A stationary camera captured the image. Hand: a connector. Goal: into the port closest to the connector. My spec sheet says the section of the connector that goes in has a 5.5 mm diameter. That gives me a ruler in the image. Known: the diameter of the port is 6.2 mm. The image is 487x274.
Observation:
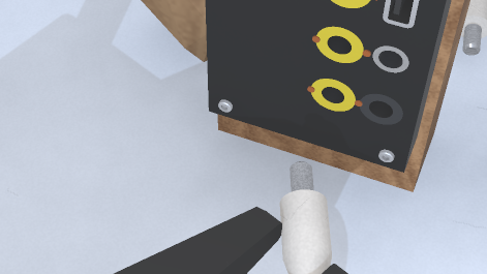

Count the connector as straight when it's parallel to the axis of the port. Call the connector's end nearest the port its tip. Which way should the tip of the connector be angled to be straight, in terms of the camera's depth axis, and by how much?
Toward the camera, 5°
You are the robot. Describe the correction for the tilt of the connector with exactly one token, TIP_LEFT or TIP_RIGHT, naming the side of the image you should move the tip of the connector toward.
TIP_RIGHT
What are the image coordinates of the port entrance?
(333, 95)
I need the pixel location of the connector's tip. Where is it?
(300, 165)
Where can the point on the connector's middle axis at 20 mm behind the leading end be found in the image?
(305, 235)
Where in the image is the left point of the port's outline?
(322, 90)
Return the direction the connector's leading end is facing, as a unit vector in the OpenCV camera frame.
[0.03, -0.78, 0.62]
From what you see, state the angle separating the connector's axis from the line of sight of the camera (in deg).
54
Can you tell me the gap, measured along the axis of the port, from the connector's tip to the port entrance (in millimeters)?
25.1
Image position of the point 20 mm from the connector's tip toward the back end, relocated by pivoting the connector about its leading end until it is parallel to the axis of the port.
(271, 229)
